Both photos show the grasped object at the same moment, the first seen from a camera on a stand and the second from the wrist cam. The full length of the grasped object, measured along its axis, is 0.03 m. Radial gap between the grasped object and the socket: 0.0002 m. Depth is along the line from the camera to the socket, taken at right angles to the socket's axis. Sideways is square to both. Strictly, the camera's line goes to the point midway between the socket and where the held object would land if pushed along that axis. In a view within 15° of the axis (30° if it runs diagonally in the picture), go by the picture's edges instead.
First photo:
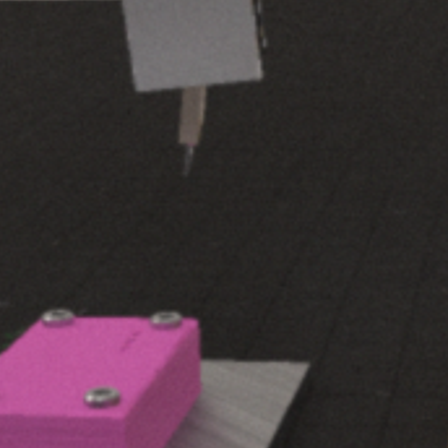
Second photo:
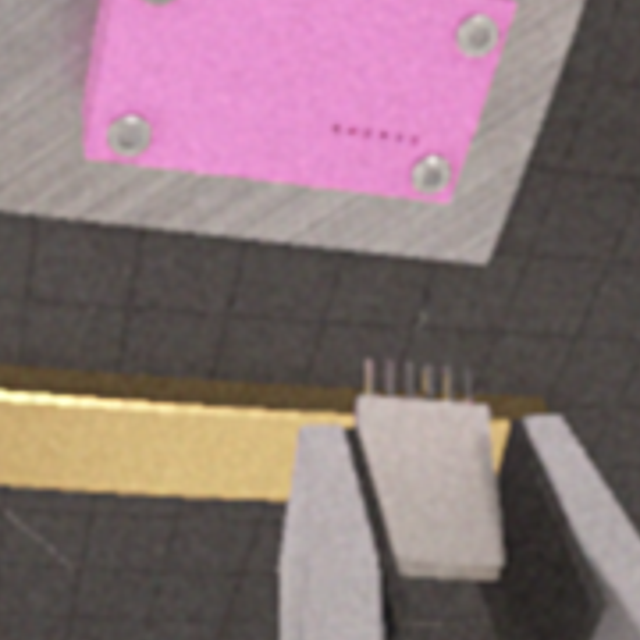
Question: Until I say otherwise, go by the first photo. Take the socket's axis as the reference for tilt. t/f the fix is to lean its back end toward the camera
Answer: false
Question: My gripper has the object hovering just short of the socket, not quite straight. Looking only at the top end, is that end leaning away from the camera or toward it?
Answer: Toward the camera.
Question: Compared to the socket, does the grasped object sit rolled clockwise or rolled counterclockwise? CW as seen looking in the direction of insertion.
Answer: Counterclockwise
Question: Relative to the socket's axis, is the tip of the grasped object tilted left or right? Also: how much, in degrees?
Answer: 7° left
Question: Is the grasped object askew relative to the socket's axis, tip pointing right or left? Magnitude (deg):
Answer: 7° left
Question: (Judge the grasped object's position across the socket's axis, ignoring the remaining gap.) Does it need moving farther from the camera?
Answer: Yes.
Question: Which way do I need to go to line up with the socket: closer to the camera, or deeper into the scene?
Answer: Deeper into the scene.
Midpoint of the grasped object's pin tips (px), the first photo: (188, 162)
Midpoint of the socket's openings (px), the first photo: (130, 340)
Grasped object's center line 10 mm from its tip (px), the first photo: (192, 115)
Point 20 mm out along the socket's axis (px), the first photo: (125, 245)
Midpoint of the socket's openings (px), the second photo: (376, 135)
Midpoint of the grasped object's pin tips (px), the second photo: (417, 365)
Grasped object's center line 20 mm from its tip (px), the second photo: (425, 492)
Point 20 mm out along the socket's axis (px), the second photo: (414, 205)
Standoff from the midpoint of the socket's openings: 3.7 cm
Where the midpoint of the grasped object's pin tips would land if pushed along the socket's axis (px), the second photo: (352, 212)
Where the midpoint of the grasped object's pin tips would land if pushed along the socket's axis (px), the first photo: (197, 341)
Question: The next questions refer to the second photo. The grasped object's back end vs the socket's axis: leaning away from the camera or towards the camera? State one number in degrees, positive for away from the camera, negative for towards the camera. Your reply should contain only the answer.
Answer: 2
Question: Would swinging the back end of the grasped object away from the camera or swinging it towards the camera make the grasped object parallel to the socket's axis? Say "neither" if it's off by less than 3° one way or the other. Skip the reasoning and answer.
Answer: neither
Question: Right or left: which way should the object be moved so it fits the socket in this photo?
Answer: right
